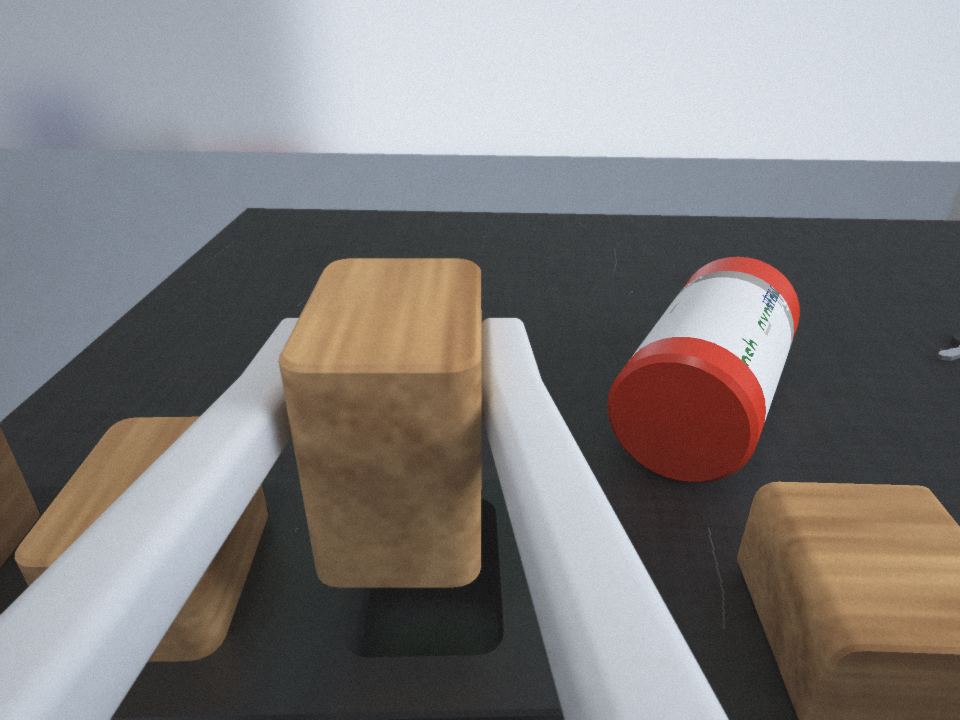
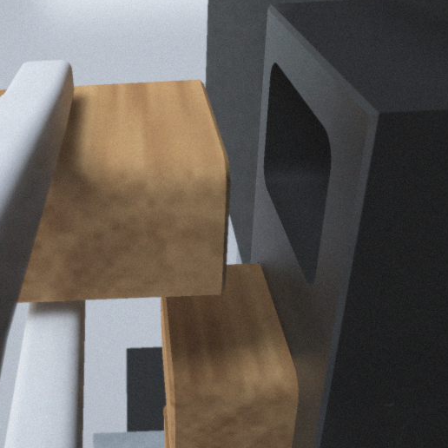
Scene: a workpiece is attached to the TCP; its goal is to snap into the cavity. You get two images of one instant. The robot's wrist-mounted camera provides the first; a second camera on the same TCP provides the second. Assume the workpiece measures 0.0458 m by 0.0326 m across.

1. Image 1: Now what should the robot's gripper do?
Move the workpiece 4 mm right and 3 mm closer to the camera. Then guide it straight in.
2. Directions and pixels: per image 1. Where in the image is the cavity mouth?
(427, 567)
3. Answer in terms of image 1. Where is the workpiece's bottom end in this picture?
(407, 507)
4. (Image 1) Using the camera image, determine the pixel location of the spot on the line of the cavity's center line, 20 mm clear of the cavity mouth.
(424, 501)
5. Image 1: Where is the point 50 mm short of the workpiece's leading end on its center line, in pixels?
(392, 303)
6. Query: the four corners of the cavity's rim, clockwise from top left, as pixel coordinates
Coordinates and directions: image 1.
(368, 499), (495, 497), (505, 654), (340, 657)
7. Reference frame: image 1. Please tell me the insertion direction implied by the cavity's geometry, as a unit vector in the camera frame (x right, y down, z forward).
[0.00, 0.86, 0.51]
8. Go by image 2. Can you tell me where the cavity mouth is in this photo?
(290, 164)
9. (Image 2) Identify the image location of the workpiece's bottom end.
(212, 178)
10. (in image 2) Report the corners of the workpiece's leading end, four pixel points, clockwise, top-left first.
(201, 77), (231, 167), (225, 298), (200, 186)
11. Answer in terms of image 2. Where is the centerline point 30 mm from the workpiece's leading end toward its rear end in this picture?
(78, 185)
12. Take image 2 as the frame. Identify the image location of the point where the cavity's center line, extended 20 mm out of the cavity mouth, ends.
(196, 168)
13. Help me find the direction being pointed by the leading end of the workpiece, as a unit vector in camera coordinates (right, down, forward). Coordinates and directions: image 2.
[1.00, -0.05, -0.03]
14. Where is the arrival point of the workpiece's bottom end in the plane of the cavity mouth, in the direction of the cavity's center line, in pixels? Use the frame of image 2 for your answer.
(285, 175)
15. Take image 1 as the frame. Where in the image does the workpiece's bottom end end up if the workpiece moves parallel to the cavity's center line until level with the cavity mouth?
(411, 559)
